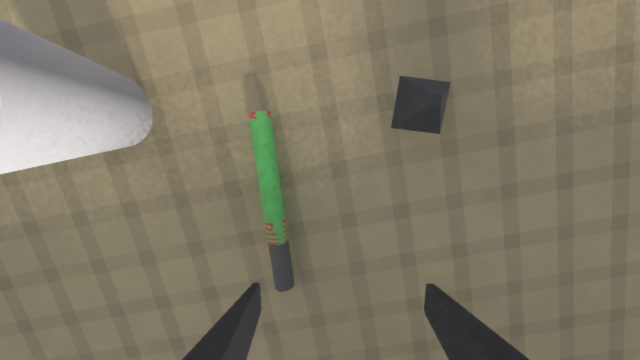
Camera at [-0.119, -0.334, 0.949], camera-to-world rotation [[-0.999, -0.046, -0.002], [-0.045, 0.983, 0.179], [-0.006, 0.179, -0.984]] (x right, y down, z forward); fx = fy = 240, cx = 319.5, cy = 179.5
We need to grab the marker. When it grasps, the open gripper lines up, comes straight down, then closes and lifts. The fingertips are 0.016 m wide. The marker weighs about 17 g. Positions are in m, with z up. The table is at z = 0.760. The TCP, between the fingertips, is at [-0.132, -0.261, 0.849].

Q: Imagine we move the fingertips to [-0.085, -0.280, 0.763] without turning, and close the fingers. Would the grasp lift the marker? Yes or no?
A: Yes

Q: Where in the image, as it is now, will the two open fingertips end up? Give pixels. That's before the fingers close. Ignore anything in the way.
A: [228, 203] and [323, 203]

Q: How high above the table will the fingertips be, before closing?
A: 0.003 m

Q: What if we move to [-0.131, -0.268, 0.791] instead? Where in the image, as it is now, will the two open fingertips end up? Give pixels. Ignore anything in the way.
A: [279, 233] and [389, 233]

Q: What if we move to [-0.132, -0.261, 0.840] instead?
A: [265, 284] and [417, 284]

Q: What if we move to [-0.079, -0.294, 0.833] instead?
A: [163, 213] and [314, 213]
